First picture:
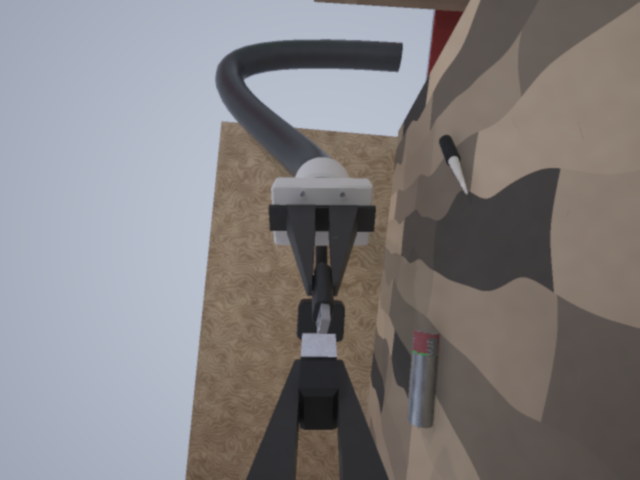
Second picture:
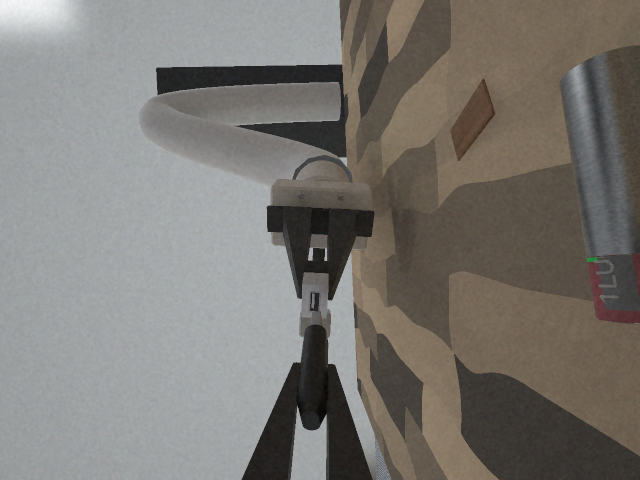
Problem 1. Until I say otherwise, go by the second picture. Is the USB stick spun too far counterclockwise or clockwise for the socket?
Counterclockwise

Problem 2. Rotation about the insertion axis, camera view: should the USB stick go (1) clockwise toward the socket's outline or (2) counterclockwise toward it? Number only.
1

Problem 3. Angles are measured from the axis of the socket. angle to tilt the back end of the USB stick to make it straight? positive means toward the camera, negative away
+2°

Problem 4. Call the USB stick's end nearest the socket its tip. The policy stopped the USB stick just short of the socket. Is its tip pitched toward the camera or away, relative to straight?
Its tip is pitched toward the camera.

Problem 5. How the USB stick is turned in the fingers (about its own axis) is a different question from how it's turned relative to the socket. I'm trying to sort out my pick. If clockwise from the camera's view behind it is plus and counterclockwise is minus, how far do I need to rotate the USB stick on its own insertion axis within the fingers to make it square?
11°

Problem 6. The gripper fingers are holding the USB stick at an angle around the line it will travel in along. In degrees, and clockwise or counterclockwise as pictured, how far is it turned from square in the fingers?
11 degrees, counterclockwise

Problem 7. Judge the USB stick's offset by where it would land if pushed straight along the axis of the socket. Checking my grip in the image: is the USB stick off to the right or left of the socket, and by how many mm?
Right, 2.2 mm

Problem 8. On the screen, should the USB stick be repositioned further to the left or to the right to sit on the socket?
It should be repositioned further to the left.

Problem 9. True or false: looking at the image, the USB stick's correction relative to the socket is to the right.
False
